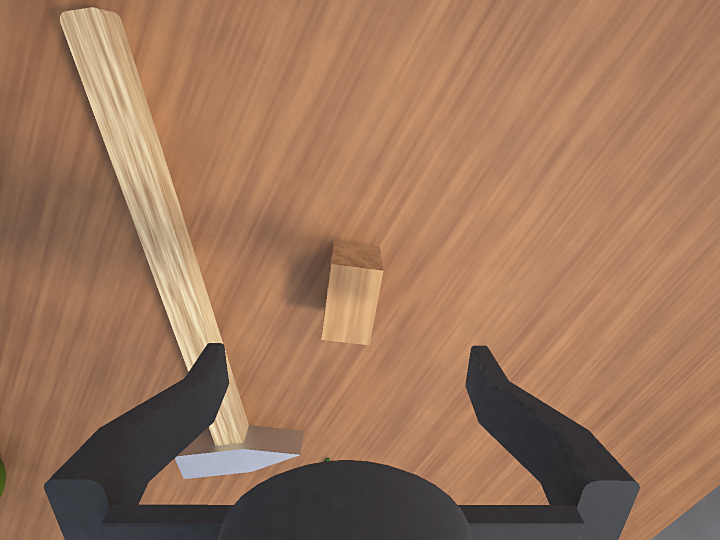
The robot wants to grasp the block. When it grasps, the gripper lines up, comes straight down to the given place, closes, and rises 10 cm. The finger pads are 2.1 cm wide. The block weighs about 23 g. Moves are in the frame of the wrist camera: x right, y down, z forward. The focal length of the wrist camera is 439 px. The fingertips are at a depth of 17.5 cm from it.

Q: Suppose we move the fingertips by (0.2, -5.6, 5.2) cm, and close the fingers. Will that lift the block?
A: No.
